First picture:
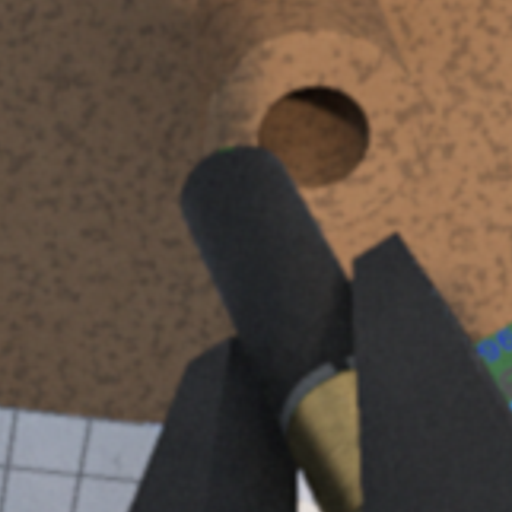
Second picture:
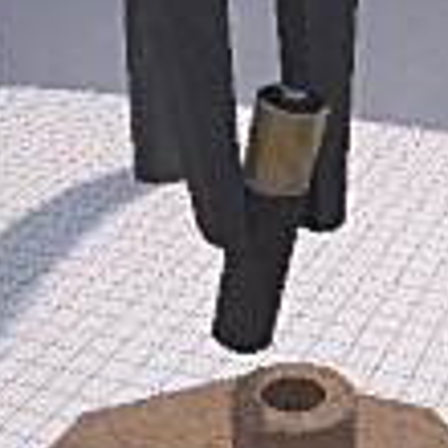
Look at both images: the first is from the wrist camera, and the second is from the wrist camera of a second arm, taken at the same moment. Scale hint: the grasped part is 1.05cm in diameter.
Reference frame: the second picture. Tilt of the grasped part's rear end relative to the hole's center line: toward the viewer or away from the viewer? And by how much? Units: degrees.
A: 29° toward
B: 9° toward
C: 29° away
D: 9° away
B

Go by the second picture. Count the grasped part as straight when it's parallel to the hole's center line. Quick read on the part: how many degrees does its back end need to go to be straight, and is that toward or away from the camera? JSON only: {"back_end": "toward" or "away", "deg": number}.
{"back_end": "away", "deg": 9}

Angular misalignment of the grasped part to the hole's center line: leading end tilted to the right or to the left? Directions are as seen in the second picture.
Left

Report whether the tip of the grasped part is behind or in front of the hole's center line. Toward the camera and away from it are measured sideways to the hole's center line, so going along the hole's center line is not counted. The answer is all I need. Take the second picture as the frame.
Behind

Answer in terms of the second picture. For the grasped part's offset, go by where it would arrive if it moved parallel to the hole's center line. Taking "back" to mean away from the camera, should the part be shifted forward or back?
forward

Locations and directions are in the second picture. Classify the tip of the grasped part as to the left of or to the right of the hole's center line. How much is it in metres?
0.008 m left

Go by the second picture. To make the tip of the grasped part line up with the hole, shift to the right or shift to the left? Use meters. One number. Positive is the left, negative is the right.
-0.008

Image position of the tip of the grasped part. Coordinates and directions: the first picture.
(233, 191)

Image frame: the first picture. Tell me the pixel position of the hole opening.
(314, 138)

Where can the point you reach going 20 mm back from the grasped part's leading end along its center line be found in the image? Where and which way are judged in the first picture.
(302, 324)

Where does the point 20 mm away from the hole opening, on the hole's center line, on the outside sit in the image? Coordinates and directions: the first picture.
(340, 238)

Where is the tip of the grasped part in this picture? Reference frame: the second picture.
(241, 335)

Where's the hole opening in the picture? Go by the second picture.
(293, 394)

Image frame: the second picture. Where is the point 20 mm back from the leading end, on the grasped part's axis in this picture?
(262, 236)

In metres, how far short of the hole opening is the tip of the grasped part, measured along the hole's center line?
0.011 m

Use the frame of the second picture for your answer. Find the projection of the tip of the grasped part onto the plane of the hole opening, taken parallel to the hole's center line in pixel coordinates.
(244, 389)

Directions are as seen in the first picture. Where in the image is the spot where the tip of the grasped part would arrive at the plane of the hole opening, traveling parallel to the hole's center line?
(225, 139)
